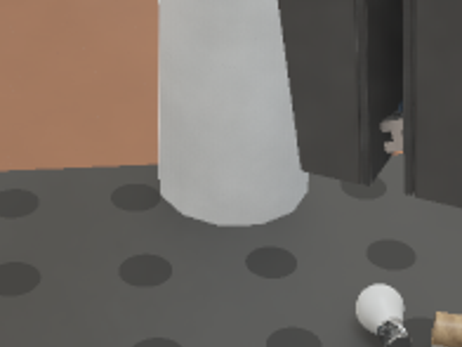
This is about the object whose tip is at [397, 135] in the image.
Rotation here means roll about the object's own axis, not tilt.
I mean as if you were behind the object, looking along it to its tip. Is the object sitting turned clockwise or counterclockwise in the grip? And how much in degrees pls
clockwise, 19.3°
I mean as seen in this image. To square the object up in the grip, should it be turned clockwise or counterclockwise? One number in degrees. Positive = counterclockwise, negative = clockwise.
-19.3
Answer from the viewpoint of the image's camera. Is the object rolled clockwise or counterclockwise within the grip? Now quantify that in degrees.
counterclockwise, 19.3°
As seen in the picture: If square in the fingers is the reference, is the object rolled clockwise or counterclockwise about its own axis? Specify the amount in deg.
counterclockwise, 19.3°
